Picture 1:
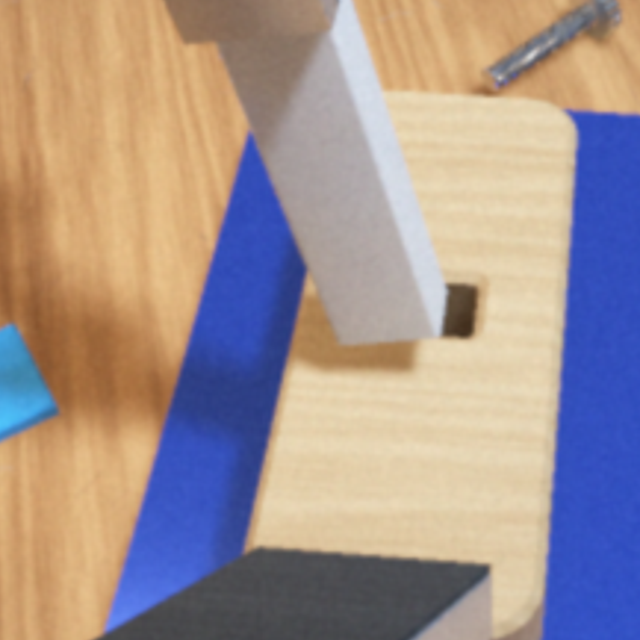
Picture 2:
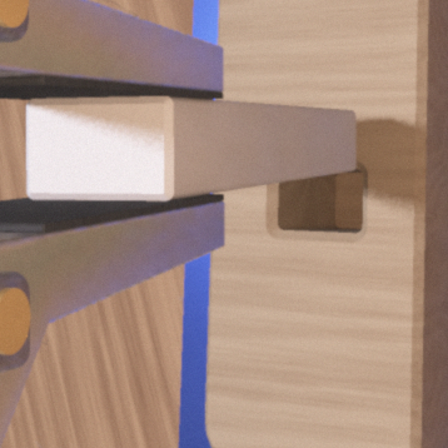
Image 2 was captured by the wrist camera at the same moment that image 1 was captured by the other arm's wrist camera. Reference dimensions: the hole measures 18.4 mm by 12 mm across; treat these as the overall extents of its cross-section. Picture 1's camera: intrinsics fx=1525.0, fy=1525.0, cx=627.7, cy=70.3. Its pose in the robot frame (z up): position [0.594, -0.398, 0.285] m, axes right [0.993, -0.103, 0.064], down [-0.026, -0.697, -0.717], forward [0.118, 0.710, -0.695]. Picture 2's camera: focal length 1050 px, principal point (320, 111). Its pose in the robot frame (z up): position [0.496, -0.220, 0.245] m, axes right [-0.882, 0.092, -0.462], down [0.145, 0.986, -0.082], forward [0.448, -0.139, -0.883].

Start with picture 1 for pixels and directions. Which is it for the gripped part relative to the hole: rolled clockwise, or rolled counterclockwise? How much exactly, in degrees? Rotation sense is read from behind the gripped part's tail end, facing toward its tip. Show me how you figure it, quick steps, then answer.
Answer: Across its tip, its midline runs from (347, 323) to (440, 315)
Matched to the hole, that would run from (347, 322) to (440, 315)
So it's rolled about 1° counterclockwise
=> counterclockwise, 1°
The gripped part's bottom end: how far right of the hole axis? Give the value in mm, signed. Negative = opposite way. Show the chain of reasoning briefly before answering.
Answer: Tip at (393, 319), hole at (424, 302)
Gap along the axis ≈ 9.3 mm
Pushed straight in, it lands at (396, 351)
Its miss has a component of 31.5 px left
Scale that way ≈ 5.82 px/mm
Offset = 31.5 / 5.82 = 5.4 mm
=> -5.4
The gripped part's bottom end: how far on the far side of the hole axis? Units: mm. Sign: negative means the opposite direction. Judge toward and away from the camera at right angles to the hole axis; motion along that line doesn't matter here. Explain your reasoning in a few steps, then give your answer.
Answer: Picture 1: tip at (393, 319), hole at (424, 302)
Picture 2: tip at (310, 140), hole at (315, 200)
Let g be the gap along the axis, d the offset away from picture 1's camera, and s the offset to the right in picture 1
s ≈ -5.4 mm
In picture 1 it looks -2.4 mm out along the axis: 0.61 g + 0.8 d + 0.01 s = -2.4
In picture 2 it looks -10.8 mm across the axis (down is positive): 0.99 d + 0.17 s = -10.8
Solving: g = 9.2 mm, d = -10.0 mm
=> -10.0
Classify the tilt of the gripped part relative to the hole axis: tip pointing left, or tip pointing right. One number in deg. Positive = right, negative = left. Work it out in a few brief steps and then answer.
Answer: Tip at (393, 319)
50 mm back along its center line: (311, 95)
If it were straight, that would be at (378, 110)
The difference has a component of 67.5 px left
At about 7.0 px/mm, that's 67.5 / 7.0 = 9.6 mm
Its tail end leans asin(9.6 / 50) = 11° that way, so its tip points right
=> 11
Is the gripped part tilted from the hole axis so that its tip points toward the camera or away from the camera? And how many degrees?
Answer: toward, 6°
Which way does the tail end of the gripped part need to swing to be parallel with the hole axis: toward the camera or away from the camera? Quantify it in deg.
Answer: toward, 6°
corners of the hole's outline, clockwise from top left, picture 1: (377, 272), (480, 278), (473, 333), (367, 326)
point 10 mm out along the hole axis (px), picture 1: (422, 266)
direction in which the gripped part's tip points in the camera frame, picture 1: [0.14, 0.76, 0.63]
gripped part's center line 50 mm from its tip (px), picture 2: (209, 144)
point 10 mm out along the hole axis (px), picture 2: (290, 199)
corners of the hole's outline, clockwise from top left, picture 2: (274, 168), (359, 169), (358, 233), (273, 230)
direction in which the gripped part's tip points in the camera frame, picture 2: [0.27, 0.02, 0.96]
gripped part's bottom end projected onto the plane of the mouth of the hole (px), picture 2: (333, 143)
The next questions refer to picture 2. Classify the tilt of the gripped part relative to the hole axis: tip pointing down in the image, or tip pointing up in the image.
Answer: up
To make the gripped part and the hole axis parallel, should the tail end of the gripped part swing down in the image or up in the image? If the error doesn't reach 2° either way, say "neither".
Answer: up
